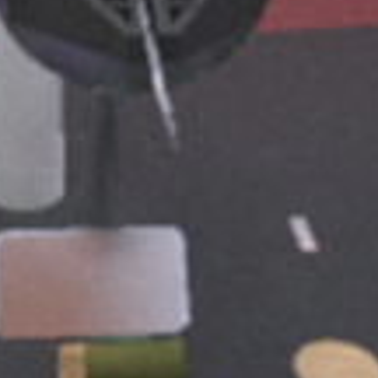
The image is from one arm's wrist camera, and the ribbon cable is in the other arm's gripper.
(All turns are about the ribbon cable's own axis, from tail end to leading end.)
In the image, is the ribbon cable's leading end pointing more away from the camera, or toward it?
toward

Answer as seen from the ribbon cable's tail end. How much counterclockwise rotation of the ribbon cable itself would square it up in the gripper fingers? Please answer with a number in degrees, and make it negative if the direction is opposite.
17
